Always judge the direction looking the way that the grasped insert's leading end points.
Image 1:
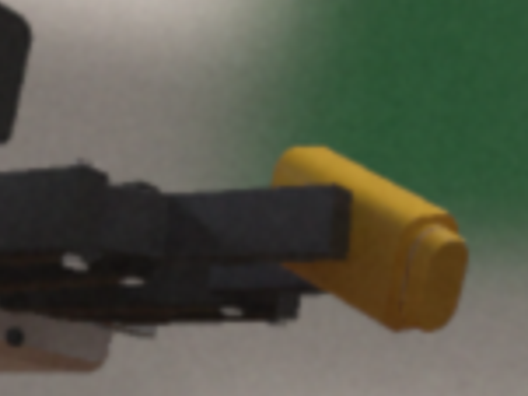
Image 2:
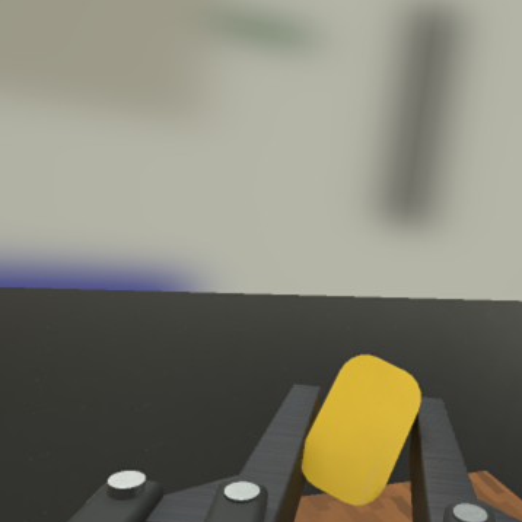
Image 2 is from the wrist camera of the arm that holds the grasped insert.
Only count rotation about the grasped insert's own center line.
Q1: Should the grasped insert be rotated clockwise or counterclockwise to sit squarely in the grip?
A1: Counterclockwise
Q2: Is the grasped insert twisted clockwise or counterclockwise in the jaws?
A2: Clockwise
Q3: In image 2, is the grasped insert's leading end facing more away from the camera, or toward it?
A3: Away
